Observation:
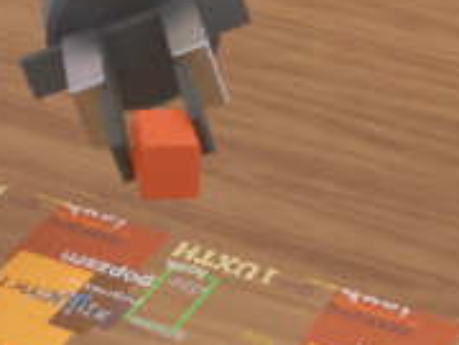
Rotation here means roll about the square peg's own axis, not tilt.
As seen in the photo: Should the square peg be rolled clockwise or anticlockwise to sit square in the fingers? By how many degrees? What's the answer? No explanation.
anticlockwise, 21 degrees
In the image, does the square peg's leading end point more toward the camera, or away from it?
toward
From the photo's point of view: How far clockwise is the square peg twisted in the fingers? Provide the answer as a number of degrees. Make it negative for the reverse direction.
21
